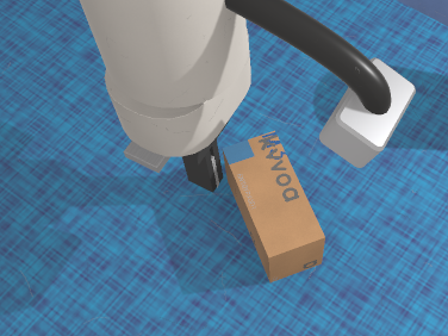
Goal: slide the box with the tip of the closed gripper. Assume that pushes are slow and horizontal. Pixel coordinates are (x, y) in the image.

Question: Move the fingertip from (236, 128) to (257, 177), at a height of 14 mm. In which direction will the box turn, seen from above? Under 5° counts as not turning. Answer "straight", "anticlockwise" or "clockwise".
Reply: straight
